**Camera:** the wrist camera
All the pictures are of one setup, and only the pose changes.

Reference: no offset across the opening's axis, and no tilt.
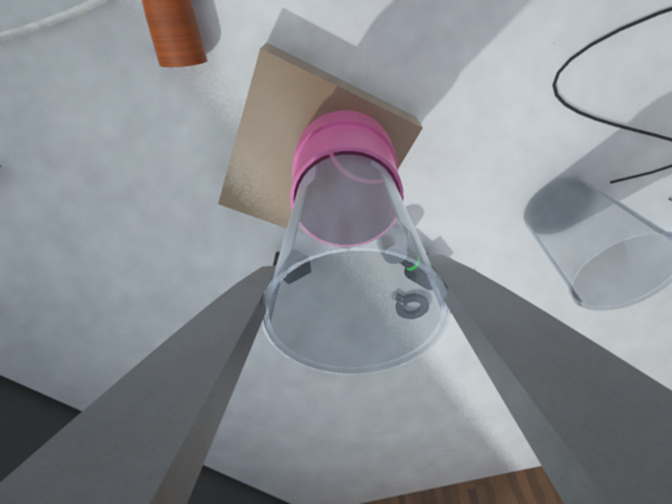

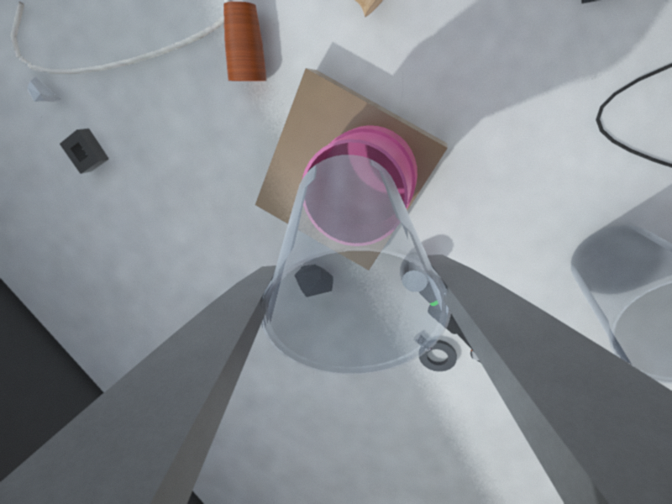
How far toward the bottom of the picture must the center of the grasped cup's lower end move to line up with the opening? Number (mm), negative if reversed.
-1

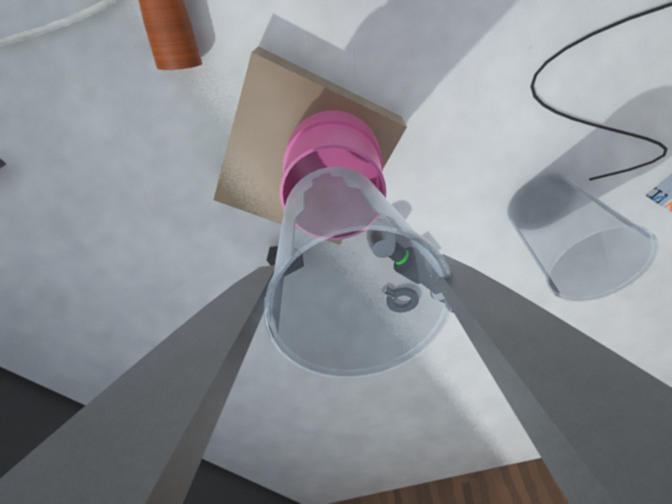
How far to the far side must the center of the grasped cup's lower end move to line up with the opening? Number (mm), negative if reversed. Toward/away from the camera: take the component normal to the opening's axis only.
-4

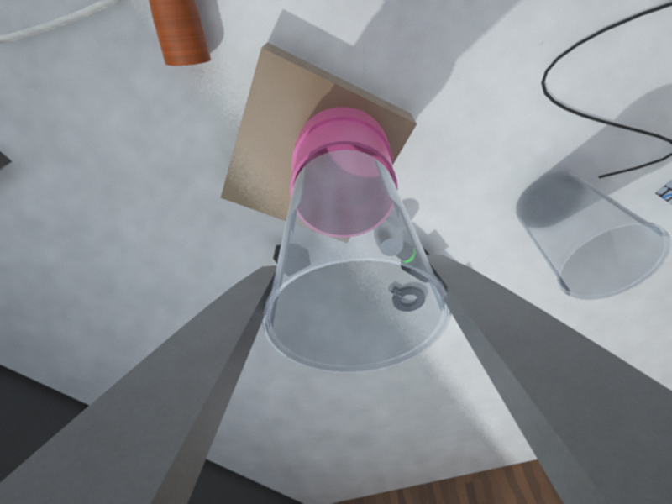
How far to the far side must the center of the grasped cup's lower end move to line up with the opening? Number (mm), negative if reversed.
4
